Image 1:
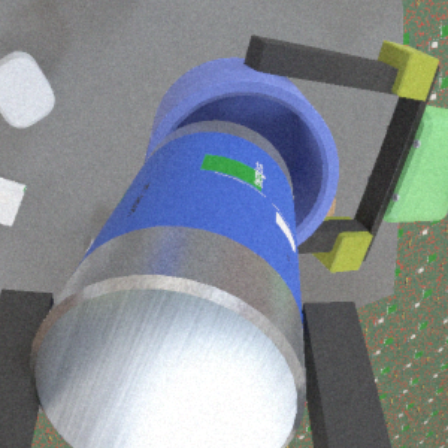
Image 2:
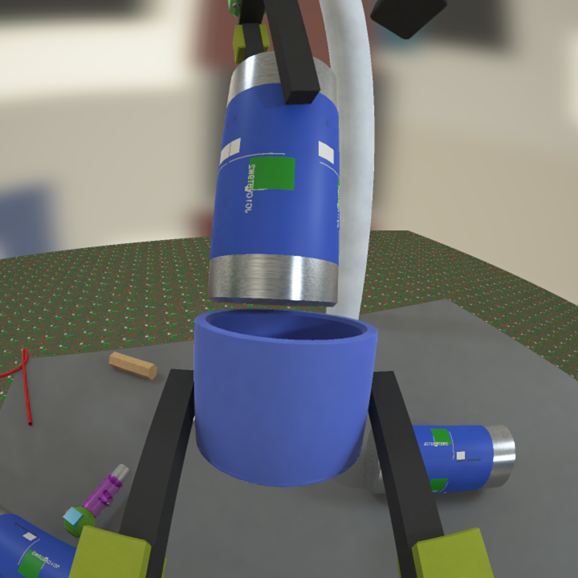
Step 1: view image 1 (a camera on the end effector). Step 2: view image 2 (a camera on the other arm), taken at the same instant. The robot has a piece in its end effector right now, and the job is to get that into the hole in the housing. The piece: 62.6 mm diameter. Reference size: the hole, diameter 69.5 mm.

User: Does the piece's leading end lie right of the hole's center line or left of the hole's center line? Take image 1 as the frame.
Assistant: left
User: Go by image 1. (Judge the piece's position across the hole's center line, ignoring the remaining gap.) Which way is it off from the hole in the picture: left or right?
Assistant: Left
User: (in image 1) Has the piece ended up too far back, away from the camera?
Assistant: Yes
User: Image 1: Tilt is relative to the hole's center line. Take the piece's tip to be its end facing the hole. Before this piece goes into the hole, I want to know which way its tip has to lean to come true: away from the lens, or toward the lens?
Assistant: Toward the lens
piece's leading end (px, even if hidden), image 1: (216, 193)
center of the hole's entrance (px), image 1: (242, 177)
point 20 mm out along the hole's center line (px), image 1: (246, 195)
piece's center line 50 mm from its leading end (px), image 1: (202, 246)
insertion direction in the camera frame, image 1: [-0.01, -0.30, 0.95]
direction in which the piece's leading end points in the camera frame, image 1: [0.12, -0.29, 0.95]
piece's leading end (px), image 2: (272, 304)
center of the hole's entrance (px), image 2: (286, 321)
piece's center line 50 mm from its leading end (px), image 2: (277, 205)
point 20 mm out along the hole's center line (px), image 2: (289, 277)
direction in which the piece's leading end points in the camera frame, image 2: [-0.04, 1.00, -0.06]
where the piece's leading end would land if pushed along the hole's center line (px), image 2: (271, 317)
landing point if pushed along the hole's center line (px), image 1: (215, 187)
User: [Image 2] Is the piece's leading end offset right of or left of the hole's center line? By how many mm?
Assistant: left, 7 mm
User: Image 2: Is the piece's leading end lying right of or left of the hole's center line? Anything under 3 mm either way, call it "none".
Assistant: left
